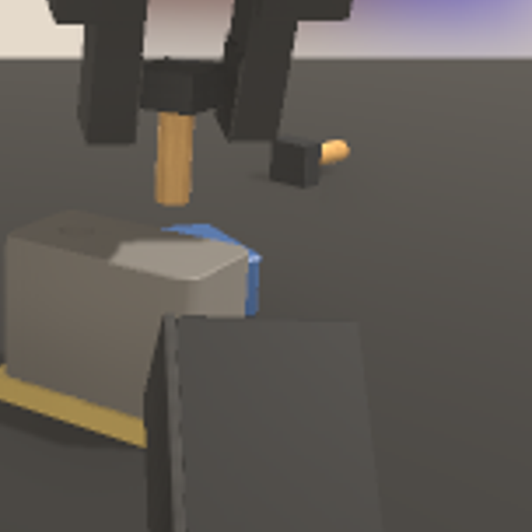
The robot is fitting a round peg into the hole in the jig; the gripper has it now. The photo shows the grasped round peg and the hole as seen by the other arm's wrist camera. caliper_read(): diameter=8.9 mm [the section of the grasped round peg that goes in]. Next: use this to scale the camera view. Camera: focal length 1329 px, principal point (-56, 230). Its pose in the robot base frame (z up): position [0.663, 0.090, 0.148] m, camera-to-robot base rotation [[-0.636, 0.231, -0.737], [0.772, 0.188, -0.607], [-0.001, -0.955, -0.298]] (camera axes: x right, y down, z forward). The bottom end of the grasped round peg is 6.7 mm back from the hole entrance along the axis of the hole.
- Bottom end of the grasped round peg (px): (172, 200)
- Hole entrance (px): (76, 231)
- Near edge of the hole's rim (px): (75, 236)
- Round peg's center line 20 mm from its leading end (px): (175, 125)
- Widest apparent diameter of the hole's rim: 36 px
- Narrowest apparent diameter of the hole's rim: 11 px
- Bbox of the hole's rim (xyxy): [58, 225, 94, 236]
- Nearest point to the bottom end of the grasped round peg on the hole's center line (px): (77, 206)
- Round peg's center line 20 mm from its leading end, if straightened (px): (175, 125)
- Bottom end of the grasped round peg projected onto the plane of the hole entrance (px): (170, 224)

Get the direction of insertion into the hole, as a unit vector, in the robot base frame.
[0.00, 0.00, -1.00]

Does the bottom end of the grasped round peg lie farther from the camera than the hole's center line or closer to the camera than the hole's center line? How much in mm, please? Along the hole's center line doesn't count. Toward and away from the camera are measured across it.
Hard to tell from this view: probably between 4.0 mm farther and 17.0 mm farther. I'd look again from closer, or from another side.

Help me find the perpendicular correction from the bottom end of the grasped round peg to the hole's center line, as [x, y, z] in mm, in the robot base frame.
[20.3, -16.1, 0.0]

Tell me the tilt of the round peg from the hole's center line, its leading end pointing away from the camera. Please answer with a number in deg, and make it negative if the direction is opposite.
0.0

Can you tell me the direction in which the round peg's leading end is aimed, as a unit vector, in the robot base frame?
[0.00, 0.00, -1.00]
